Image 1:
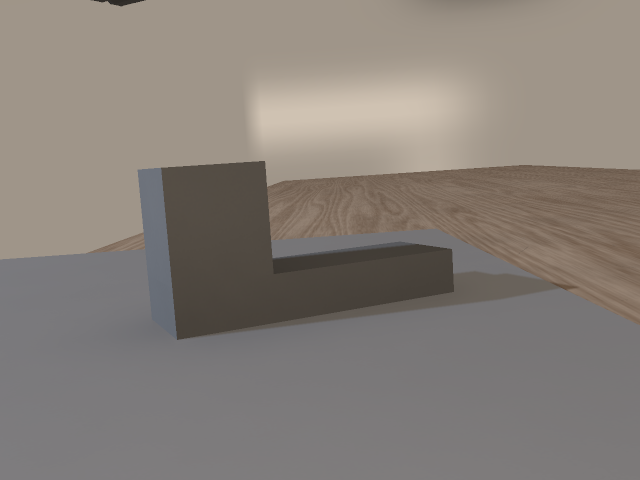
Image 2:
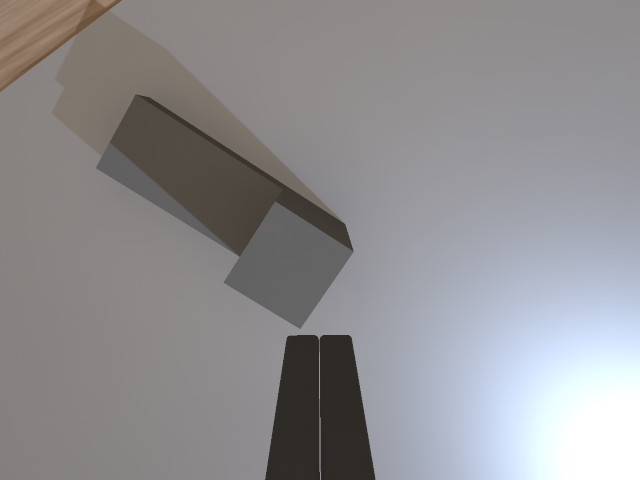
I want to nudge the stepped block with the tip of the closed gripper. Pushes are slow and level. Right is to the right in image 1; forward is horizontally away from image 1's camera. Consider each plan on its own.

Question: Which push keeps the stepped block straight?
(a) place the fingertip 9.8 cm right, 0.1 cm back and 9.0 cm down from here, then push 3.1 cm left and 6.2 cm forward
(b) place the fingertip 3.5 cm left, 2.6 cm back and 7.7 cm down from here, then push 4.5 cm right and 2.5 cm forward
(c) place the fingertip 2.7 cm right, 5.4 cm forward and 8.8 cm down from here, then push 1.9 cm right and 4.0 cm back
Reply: (b)

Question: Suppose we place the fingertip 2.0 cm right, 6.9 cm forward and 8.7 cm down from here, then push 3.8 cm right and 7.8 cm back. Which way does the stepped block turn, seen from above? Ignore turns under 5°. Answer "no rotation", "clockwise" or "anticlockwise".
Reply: clockwise

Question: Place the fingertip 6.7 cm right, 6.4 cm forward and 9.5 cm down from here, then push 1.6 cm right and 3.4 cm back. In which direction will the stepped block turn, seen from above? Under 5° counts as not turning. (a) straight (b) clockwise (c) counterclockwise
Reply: b

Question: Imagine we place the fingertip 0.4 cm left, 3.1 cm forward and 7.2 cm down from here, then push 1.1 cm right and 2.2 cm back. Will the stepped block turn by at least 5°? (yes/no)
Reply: yes

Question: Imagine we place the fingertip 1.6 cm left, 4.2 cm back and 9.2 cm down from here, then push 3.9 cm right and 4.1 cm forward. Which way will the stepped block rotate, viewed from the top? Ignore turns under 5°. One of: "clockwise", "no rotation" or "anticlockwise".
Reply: no rotation

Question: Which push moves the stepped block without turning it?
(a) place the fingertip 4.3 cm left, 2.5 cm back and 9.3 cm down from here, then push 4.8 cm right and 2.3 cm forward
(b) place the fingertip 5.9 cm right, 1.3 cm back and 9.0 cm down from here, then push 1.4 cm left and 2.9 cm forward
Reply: (a)

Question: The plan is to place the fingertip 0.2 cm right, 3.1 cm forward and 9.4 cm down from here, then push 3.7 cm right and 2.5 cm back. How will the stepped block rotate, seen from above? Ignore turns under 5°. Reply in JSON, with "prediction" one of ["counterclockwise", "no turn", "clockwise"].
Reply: {"prediction": "counterclockwise"}

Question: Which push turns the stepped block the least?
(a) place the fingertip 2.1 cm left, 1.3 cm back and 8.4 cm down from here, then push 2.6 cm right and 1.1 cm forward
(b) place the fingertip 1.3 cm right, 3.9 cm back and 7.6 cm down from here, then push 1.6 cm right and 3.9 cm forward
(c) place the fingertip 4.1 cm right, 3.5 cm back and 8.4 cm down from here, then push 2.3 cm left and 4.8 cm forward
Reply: (a)

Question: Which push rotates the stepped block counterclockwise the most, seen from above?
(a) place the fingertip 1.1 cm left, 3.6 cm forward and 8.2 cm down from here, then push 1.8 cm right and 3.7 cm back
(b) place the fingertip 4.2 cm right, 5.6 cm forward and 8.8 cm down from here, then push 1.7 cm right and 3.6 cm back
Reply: (a)

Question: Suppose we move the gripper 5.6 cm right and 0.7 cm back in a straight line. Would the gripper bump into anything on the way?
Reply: No.

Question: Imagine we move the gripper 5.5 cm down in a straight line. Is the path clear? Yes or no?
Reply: No
